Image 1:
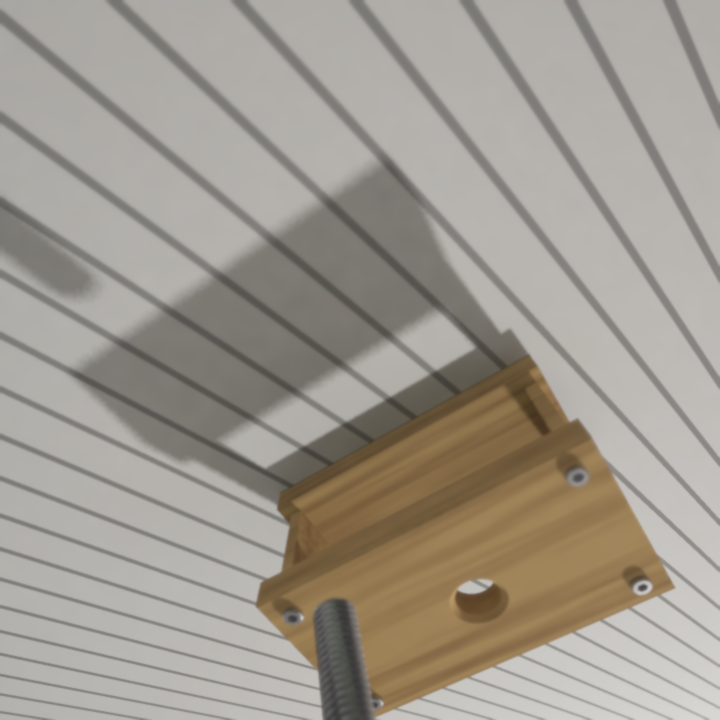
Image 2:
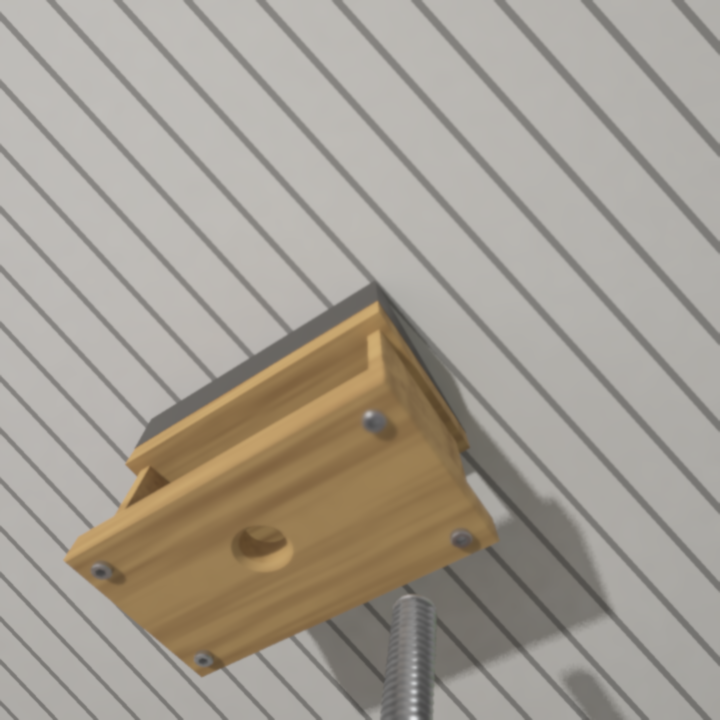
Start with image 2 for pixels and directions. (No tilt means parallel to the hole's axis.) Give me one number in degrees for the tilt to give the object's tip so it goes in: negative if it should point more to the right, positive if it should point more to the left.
+9°
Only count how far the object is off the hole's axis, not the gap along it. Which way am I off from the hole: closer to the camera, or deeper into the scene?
Deeper into the scene.
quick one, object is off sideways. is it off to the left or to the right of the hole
to the right
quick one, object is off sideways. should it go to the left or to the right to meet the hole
to the left
